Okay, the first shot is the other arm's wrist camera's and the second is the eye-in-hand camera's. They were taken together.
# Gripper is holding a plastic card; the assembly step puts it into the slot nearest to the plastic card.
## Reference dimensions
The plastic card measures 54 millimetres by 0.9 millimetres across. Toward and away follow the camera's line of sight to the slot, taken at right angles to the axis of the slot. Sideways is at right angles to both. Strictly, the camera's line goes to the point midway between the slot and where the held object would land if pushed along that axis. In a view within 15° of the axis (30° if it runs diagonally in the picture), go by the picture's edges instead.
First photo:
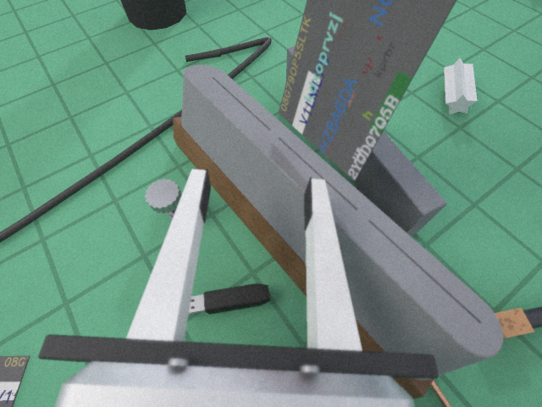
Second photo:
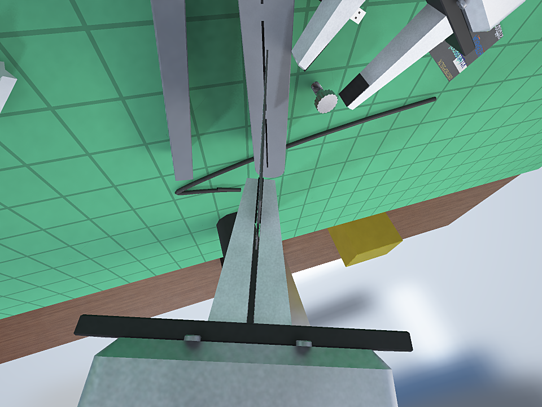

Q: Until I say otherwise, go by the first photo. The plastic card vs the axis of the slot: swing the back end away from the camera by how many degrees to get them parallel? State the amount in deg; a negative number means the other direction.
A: 0

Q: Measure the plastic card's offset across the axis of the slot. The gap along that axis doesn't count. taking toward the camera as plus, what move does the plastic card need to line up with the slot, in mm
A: +2.7 mm

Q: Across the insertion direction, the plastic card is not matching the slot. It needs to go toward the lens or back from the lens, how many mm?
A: Toward the lens, 2.7 mm.

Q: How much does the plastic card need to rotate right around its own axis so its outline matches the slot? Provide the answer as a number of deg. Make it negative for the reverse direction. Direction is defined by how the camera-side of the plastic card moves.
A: 5

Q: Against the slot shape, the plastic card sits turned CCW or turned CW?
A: CW

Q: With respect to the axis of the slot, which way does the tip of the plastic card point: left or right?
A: right

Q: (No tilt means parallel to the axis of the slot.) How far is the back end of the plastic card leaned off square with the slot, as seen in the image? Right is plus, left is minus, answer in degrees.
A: -3°

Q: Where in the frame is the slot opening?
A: (315, 171)

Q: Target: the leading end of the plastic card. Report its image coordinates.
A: (313, 144)

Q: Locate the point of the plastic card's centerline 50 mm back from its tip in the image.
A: (358, 25)

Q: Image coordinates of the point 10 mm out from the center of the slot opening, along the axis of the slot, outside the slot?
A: (323, 155)

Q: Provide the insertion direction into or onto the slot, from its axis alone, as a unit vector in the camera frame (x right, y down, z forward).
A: [-0.25, 0.65, 0.72]

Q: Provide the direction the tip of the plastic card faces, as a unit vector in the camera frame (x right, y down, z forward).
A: [-0.21, 0.67, 0.71]

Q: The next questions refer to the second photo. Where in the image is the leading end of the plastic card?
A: (264, 95)

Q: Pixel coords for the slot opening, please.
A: (264, 72)

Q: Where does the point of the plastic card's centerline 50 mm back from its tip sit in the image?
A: (261, 163)

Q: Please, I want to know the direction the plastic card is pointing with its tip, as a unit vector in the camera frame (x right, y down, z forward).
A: [0.02, -0.88, 0.47]

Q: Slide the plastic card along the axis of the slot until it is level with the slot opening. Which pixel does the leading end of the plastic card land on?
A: (265, 83)

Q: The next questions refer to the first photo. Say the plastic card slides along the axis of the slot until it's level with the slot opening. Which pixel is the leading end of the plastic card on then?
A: (304, 162)
